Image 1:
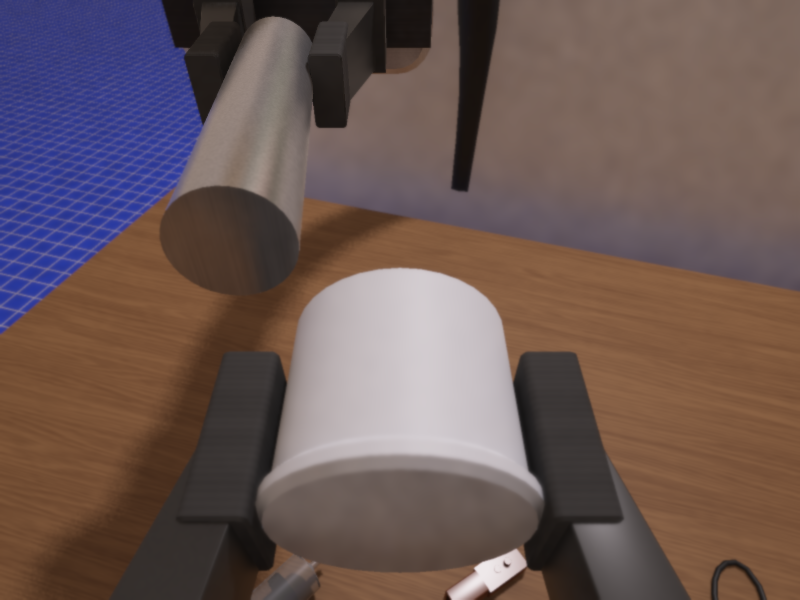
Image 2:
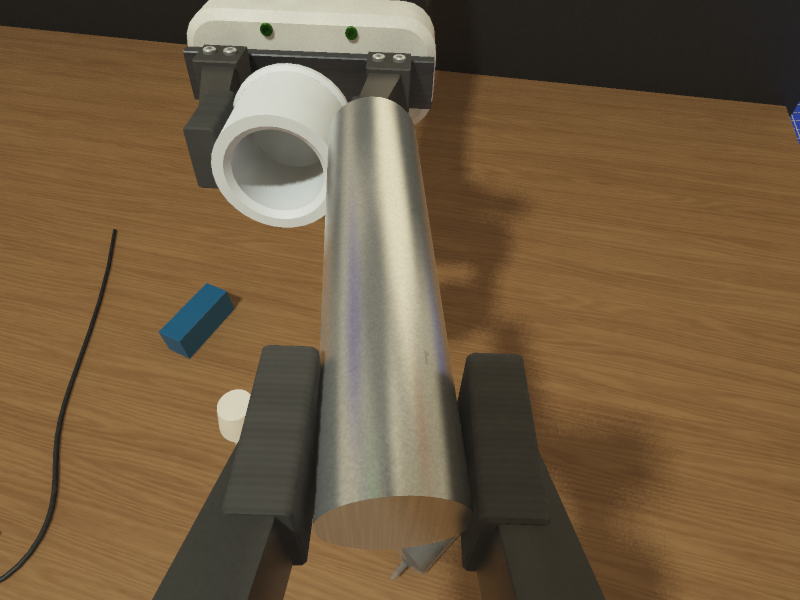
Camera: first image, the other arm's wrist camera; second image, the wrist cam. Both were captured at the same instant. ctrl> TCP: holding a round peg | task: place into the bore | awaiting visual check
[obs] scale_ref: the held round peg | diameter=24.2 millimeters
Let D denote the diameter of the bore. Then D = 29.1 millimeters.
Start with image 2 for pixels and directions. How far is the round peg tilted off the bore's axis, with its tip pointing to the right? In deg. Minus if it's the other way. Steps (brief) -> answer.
Tip at [372, 137]
50 mm back along its center line: [379, 265]
If it were straight, that would be at [358, 252]
The difference has a component of 24.9 px to the right
At about 4.64 px/mm, that's 24.9 / 4.64 = 5.4 mm
Its rear end leans asin(5.4 / 50) = 6° that way, so its tip points to the left
Answer: -6
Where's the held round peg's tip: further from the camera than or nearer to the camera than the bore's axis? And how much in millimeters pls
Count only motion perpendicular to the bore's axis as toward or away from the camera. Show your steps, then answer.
Image 2: tip at [372, 137], bore at [276, 175]
Image 1: tip at [231, 245], bore at [400, 343]
Let g be the gap along the axis, d the offset away from image 2's camera, and s the offset to the right in image 2
s ≈ 24.2 mm
In image 2 it looks -19.6 mm out along the axis: 0.56 g + 0.82 d - 0.1 s = -19.6
In image 1 it looks 17.6 mm out along the axis: 0.78 g - 0.6 d - 0.17 s = 17.6
Solving: g = 7.7 mm, d = -26.2 mm
Answer: 26.2 mm nearer
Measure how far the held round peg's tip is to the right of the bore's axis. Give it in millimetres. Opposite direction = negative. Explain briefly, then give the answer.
Tip at [372, 137], bore at [276, 175]
Gap along the axis ≈ 7.8 mm
Pushed straight in, it lands at [373, 124]
Its miss has a component of 81.9 px to the right
Scale that way ≈ 3.39 px/mm
Offset = 81.9 / 3.39 = 24.2 mm
Answer: 24.2
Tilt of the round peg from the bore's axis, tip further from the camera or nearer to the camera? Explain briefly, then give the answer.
If it were straight, the round peg would be seen about 28° from end-on
It's seen about 32° from end-on
Its rear end leans 32 - 28 = 4° further from the camera, so its tip points nearer to the camera
Answer: Nearer
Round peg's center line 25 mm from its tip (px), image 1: [248, 176]
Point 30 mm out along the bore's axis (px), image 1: [399, 243]
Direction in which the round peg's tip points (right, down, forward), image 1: [0.09, 0.67, -0.74]
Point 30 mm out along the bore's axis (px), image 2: [256, 234]
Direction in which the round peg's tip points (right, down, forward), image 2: [-0.07, -0.76, 0.65]
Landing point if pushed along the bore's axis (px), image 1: [220, 275]
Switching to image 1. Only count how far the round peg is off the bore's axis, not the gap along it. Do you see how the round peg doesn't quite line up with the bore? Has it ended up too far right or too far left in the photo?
It's ended up too far left.
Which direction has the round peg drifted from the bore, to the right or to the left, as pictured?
It has drifted to the left.
